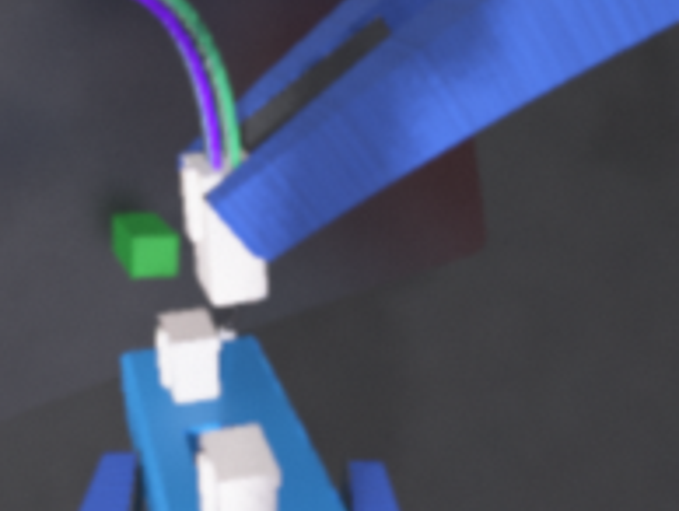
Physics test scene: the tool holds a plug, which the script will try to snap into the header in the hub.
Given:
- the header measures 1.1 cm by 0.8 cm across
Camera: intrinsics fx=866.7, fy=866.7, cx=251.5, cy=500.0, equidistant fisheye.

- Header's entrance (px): [213, 443]
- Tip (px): [231, 287]

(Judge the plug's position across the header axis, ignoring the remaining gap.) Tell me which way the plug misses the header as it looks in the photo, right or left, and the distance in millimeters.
Right, 4 millimeters
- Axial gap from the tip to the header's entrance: 26 mm

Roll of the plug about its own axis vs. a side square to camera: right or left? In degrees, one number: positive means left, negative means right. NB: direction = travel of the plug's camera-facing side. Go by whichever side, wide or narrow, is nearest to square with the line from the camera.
-12.4
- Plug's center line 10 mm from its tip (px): [226, 221]

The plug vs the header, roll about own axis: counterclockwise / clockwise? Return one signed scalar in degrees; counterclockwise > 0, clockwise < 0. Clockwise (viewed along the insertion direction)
1.9
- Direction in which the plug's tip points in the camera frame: [0.05, 0.78, 0.62]
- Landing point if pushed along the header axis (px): [237, 438]
